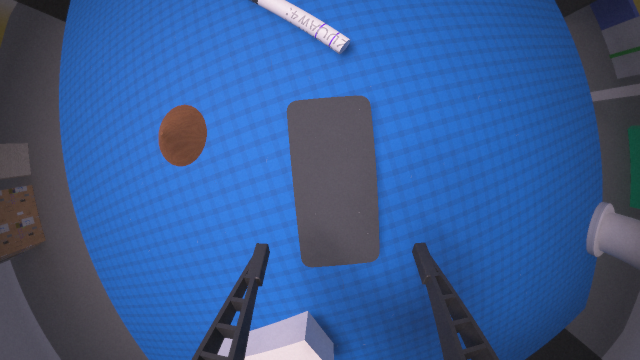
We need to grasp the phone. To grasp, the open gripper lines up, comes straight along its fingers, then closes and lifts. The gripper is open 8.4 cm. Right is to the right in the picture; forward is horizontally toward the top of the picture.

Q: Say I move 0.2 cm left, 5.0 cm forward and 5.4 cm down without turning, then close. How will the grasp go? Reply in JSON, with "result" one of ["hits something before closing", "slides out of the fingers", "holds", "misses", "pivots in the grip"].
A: {"result": "misses"}

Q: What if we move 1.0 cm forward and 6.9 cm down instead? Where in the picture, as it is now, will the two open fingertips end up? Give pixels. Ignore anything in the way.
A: [287, 206] and [386, 206]

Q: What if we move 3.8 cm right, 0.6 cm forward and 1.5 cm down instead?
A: [335, 231] and [456, 227]

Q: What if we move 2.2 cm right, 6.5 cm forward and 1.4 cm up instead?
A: [304, 129] and [464, 135]

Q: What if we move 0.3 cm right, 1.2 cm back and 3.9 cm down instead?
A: [285, 243] and [397, 243]

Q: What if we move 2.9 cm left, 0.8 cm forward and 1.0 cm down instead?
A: [228, 227] and [362, 230]

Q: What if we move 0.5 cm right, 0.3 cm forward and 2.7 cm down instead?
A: [284, 229] and [407, 229]

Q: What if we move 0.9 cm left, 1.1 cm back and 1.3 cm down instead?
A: [261, 255] and [392, 256]

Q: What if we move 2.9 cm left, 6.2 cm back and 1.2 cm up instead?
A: [231, 335] and [360, 342]
